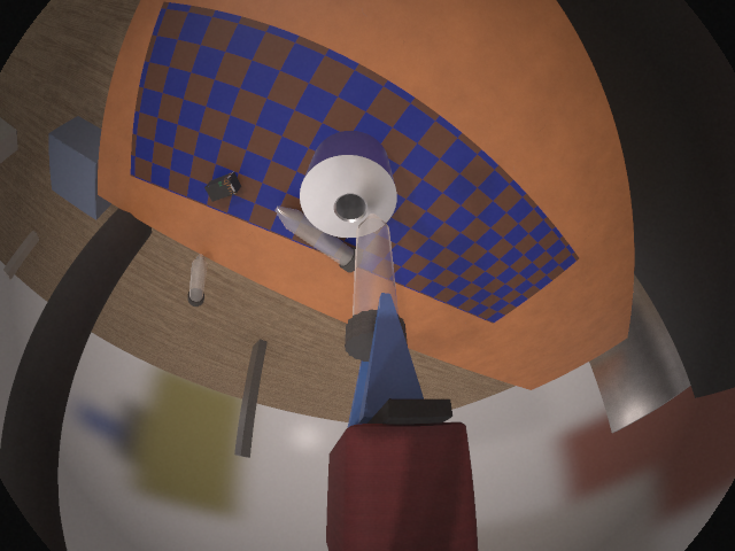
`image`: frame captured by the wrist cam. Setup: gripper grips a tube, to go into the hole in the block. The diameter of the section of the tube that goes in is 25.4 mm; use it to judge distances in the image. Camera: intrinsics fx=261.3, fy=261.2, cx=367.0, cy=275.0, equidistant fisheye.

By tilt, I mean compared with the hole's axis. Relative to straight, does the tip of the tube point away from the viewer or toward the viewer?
away
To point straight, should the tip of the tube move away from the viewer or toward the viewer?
toward
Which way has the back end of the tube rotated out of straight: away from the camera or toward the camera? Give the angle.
Toward the camera, 3°
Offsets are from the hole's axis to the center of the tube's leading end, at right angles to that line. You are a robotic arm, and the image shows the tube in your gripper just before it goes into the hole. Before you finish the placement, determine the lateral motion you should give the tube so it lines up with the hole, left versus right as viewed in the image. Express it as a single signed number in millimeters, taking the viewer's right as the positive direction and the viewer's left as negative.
-18.5 mm
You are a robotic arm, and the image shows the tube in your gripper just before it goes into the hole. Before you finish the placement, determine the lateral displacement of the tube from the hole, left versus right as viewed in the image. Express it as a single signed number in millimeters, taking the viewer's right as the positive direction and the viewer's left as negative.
+18.5 mm
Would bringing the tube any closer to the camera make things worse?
No
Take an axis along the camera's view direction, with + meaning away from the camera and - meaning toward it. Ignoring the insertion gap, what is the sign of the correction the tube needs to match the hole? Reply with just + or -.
-
